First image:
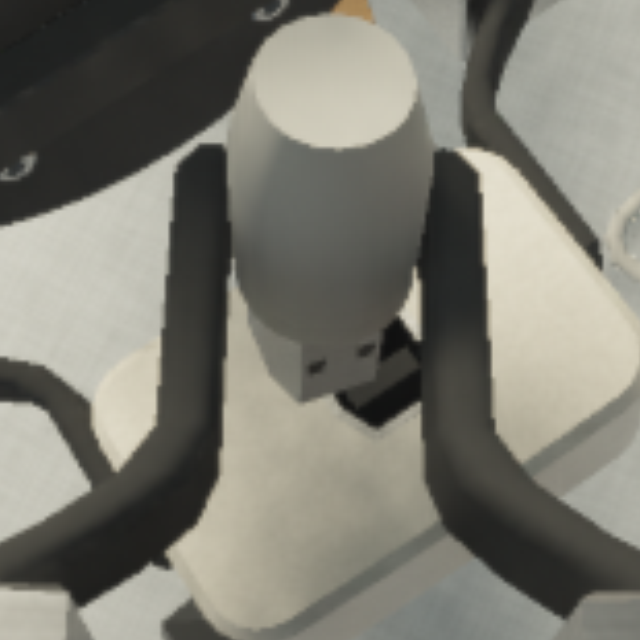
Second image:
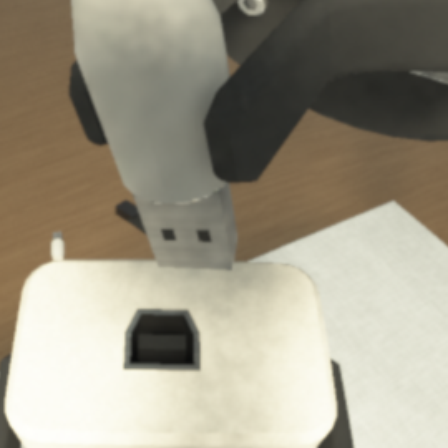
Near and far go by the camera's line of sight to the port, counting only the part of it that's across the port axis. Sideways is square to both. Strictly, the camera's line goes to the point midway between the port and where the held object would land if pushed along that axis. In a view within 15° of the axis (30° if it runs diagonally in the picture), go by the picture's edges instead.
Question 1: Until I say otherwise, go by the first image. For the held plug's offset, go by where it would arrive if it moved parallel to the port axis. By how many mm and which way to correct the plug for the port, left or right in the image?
4 mm right
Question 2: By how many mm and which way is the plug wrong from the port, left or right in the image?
4 mm left
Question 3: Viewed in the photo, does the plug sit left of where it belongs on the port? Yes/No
Yes
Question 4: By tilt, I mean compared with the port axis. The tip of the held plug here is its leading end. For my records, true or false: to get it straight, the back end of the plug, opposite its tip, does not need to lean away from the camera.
True
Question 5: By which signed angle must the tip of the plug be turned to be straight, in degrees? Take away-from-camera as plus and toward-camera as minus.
+3°
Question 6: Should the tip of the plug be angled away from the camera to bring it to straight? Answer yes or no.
yes
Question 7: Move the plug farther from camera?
Yes
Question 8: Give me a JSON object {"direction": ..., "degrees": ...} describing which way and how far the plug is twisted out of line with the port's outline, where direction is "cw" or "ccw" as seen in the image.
{"direction": "cw", "degrees": 11}
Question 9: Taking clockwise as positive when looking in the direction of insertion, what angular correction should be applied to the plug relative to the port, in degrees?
-11°
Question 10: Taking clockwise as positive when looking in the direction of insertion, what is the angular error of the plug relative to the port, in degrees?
11°
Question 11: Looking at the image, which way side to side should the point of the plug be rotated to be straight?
Right
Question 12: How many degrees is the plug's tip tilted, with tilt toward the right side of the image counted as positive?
-12°
